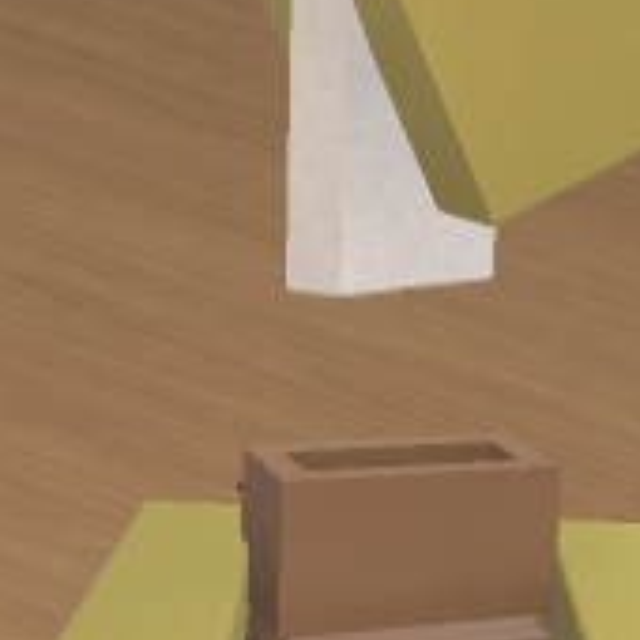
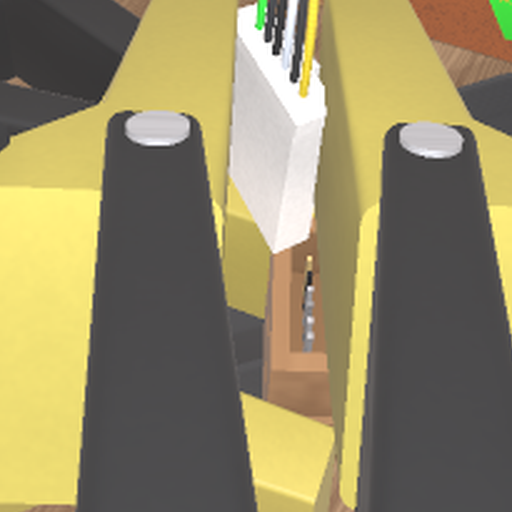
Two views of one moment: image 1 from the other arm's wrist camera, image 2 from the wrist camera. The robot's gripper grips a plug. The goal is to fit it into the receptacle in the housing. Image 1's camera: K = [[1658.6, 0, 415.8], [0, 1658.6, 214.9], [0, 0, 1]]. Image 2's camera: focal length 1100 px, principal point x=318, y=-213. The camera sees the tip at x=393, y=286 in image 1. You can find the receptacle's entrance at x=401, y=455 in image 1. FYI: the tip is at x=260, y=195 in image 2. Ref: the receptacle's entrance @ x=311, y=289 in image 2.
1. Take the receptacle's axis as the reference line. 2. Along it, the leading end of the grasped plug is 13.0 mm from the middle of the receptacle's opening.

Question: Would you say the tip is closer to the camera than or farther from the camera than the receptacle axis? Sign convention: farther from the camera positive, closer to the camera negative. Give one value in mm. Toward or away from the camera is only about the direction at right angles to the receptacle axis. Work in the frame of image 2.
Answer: 3.2
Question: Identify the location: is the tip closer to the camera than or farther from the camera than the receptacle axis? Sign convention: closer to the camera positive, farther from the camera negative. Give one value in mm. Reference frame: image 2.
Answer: -3.2
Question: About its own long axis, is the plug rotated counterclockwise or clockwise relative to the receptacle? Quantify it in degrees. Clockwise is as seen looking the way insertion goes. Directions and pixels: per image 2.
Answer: Counterclockwise, 29 deg
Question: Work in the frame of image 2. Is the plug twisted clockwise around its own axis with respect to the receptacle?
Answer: No
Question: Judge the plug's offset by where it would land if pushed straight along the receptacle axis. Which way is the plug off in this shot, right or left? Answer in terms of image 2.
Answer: It's off to the left.
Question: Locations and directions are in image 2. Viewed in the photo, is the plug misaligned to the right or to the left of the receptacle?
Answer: Left
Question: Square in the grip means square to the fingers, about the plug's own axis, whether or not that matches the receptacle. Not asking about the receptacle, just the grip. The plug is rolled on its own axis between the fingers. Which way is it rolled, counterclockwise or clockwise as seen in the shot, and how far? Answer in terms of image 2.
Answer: Counterclockwise, 29°
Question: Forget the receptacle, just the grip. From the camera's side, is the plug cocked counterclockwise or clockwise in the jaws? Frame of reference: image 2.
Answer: counterclockwise
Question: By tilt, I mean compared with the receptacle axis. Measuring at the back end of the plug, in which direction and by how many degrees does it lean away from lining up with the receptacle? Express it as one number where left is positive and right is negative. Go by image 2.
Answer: -2°
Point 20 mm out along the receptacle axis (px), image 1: x=415, y=168
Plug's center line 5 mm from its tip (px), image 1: x=395, y=207
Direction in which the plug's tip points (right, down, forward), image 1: [-0.02, 1.00, 0.08]
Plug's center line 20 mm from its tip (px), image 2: x=277, y=83
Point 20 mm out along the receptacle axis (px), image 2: x=324, y=190
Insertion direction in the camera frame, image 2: [-0.08, 0.81, 0.58]
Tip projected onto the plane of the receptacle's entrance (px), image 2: x=255, y=258
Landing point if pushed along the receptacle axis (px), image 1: x=384, y=485
